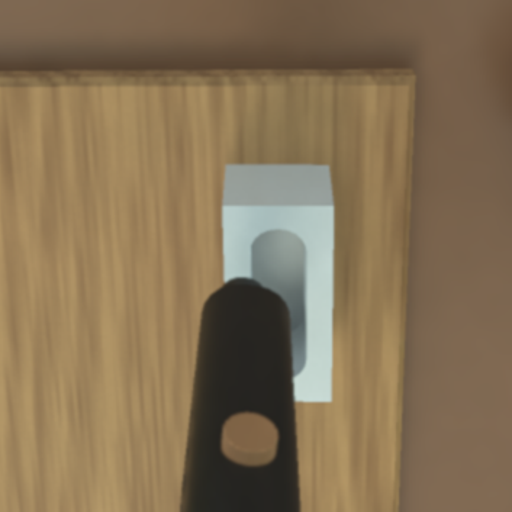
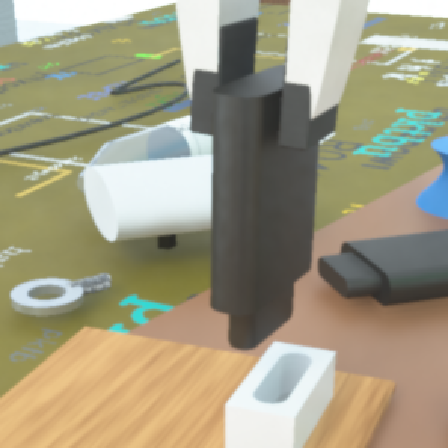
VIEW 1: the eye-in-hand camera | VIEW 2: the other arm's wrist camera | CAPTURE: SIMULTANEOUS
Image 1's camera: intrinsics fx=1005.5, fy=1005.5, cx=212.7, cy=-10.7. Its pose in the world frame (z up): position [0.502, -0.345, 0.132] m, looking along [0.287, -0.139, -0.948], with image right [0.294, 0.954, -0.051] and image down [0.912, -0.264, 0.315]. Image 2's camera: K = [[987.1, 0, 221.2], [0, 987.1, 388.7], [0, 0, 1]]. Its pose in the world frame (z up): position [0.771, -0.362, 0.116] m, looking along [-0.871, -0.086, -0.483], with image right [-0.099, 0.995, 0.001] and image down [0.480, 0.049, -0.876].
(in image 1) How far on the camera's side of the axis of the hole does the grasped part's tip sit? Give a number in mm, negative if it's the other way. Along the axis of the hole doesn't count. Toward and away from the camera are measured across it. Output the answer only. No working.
0.5
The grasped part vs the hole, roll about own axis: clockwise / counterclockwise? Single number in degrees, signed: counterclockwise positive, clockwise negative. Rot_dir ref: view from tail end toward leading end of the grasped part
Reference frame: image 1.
-7.2
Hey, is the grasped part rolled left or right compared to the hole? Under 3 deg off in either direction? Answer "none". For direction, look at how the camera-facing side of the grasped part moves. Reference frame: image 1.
right
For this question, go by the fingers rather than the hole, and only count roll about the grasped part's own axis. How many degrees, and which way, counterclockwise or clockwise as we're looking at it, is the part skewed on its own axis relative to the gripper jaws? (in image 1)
5.7 degrees clockwise
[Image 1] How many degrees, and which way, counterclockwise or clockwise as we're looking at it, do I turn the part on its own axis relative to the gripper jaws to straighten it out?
5.7 degrees counterclockwise
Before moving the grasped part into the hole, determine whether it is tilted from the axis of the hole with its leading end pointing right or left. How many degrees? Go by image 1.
left, 0.7 deg
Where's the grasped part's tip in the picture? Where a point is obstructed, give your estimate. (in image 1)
(235,350)
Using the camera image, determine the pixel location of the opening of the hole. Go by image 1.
(278,307)
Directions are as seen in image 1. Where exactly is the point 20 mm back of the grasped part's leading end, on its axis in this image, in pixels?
(232,470)
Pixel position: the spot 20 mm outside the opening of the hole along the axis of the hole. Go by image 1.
(280,411)
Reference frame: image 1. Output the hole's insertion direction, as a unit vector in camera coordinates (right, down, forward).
[0.05, -0.31, 0.95]
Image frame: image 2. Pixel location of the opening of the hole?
(283,377)
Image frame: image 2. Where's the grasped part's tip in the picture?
(261,329)
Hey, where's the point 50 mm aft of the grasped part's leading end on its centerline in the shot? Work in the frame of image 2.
(270,88)
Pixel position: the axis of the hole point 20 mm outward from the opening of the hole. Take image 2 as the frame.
(286,291)
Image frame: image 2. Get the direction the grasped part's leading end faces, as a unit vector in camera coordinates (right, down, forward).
[-0.02, 0.88, 0.48]
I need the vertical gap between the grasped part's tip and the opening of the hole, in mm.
10.0 mm
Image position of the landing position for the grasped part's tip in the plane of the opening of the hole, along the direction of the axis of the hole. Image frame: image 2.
(260,371)
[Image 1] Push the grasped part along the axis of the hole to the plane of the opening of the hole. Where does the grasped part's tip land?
(238,302)
